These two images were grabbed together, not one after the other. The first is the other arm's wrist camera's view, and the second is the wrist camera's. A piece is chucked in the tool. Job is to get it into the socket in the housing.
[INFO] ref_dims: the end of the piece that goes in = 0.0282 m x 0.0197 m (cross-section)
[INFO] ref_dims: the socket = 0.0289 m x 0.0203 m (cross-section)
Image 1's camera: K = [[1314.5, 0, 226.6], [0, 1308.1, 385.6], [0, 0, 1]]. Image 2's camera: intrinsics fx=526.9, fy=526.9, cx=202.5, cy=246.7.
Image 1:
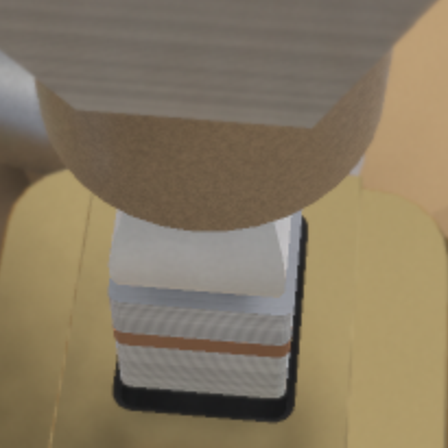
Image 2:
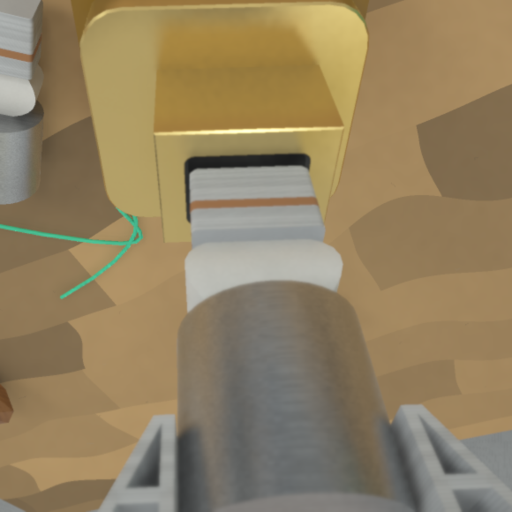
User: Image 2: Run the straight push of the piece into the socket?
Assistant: Yes. It's lined up and straight, so push it straight in.
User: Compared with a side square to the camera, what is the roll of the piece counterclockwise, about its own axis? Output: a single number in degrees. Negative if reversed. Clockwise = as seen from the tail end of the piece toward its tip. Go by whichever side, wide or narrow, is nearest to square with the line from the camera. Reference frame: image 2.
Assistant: -9
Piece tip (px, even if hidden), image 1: (213, 296)
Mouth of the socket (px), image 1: (213, 306)
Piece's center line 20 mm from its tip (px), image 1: (212, 205)
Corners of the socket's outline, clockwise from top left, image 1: (147, 205), (301, 217), (285, 416), (118, 402)
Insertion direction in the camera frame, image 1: [-0.01, 0.44, 0.90]
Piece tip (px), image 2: (246, 197)
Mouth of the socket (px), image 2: (245, 191)
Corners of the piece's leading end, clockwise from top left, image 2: (192, 169), (304, 165), (296, 223), (194, 226)
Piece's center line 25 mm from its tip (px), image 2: (257, 272)
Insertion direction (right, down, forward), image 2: [-0.04, -0.71, 0.70]
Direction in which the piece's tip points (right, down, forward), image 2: [-0.04, -0.71, 0.70]
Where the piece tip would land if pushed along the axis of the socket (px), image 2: (245, 191)
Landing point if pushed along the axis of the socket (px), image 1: (213, 306)
